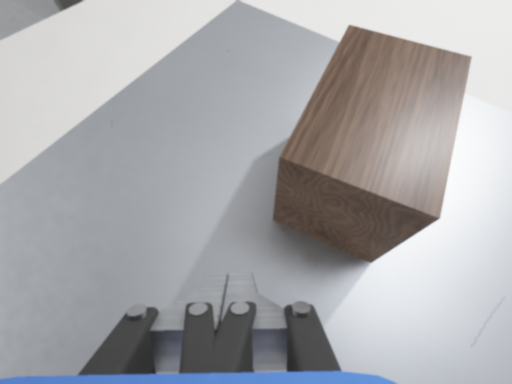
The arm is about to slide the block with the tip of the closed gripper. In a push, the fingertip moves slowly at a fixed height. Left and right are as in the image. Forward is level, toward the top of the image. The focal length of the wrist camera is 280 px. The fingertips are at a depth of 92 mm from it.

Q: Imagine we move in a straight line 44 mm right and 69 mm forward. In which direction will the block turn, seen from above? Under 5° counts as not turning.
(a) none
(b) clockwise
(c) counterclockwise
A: b

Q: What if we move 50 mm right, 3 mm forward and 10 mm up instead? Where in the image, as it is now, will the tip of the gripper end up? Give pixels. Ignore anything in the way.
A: (391, 273)
